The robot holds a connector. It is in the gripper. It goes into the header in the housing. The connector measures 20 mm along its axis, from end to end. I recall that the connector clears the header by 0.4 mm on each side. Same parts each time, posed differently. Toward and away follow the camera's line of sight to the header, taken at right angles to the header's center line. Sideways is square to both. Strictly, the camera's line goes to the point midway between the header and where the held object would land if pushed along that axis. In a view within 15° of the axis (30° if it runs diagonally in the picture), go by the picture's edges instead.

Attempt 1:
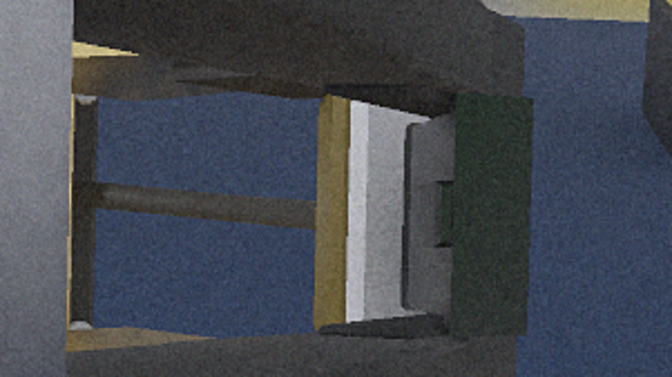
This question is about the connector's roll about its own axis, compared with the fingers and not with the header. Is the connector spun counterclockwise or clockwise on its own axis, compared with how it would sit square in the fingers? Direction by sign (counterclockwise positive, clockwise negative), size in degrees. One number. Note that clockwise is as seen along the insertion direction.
0
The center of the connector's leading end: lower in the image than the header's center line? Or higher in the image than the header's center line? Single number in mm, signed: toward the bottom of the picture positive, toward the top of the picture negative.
0
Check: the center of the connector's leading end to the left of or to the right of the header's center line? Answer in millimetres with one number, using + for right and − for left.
0
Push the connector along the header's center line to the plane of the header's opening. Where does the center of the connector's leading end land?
(436, 217)

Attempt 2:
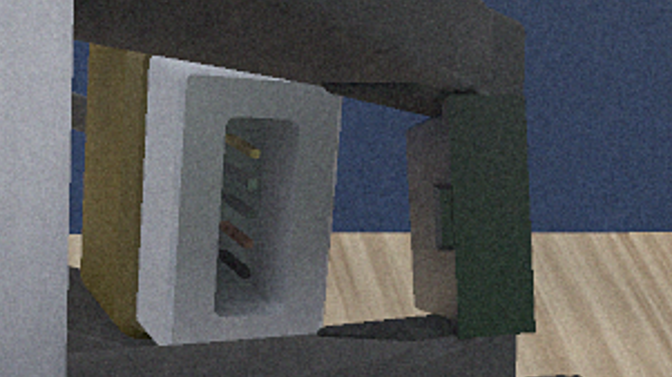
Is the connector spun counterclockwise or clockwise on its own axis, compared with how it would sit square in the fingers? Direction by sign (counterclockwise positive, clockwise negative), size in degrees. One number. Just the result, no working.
4
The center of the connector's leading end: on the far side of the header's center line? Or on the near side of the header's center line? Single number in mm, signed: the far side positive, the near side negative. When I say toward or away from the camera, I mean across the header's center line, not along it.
12
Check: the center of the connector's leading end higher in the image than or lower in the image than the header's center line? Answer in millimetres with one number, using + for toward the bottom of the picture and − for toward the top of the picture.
-8
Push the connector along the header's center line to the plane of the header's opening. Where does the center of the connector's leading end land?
(426, 210)

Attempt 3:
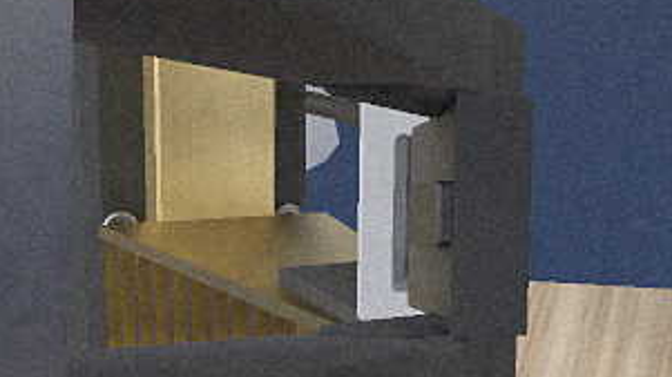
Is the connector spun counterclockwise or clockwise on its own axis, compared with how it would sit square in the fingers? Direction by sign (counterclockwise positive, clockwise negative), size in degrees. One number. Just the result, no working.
0
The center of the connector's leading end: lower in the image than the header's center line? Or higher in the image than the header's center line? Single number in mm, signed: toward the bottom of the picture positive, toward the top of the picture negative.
-3
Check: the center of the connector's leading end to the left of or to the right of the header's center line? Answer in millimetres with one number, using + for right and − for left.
4
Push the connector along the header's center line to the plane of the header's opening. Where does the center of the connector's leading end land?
(465, 183)

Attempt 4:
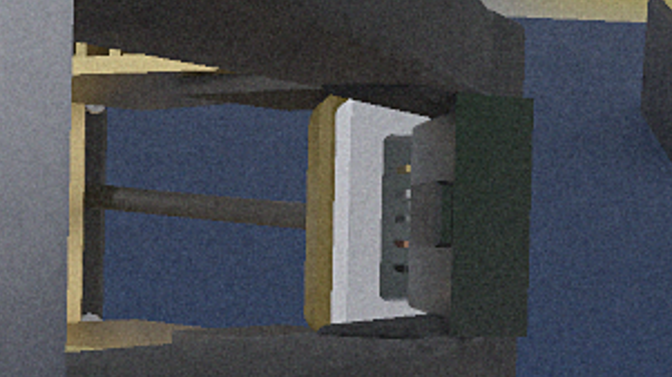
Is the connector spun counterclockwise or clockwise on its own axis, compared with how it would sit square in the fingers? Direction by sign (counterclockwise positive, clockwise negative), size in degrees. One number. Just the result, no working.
0
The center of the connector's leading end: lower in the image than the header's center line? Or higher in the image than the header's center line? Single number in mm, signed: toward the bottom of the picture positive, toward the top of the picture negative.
0
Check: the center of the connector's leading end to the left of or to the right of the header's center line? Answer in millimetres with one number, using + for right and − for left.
0
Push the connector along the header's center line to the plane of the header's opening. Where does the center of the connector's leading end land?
(408, 218)

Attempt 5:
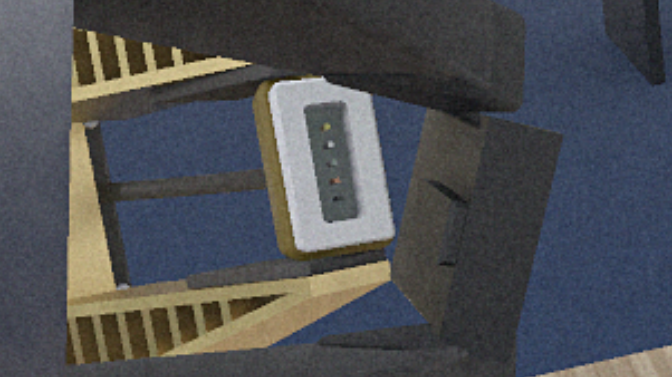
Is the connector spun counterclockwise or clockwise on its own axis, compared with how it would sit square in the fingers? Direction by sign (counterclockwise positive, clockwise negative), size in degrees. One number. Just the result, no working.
-9
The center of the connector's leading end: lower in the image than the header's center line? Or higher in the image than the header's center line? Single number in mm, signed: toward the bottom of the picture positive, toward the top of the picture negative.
6
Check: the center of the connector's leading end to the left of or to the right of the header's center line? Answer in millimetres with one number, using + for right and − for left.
1
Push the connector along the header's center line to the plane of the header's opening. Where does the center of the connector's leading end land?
(343, 207)

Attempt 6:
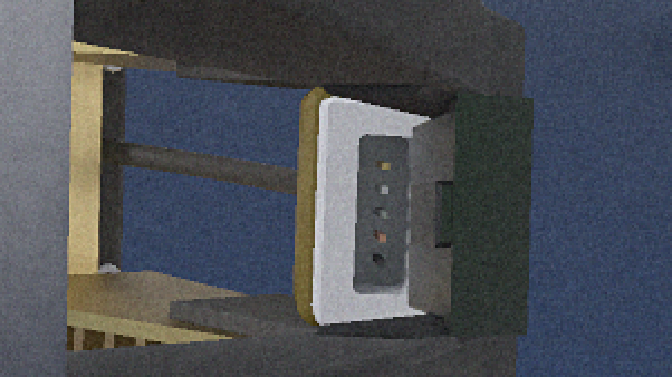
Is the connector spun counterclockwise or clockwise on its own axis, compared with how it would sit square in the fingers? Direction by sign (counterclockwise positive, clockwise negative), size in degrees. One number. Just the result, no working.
0
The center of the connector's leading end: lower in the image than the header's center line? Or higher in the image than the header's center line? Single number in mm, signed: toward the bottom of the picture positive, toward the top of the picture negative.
-1
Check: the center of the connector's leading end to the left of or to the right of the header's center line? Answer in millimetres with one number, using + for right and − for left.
2
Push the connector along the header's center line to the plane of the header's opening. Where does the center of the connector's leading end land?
(408, 202)

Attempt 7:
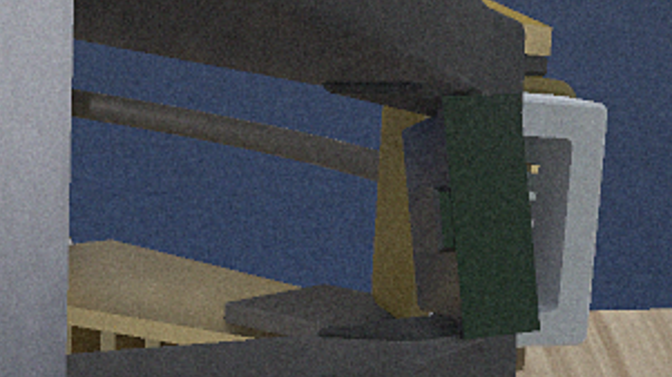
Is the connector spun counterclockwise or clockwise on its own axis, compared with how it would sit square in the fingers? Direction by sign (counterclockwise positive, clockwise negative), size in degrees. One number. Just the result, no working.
7
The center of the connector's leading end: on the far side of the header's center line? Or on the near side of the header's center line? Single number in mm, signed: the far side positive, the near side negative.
-10
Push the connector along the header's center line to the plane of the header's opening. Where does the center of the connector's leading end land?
(432, 214)

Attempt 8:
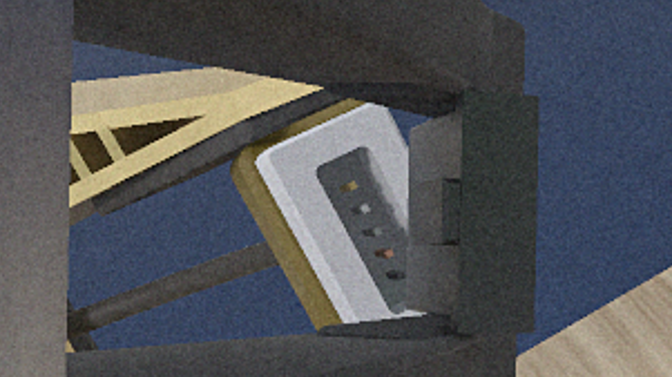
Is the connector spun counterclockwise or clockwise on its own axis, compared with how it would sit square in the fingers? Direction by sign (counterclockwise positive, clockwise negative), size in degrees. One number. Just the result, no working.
0
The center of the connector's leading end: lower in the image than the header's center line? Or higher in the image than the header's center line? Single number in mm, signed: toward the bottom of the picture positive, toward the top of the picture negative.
-1
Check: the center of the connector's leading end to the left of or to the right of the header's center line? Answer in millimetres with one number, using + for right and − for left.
2
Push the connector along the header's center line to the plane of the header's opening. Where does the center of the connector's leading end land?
(397, 223)
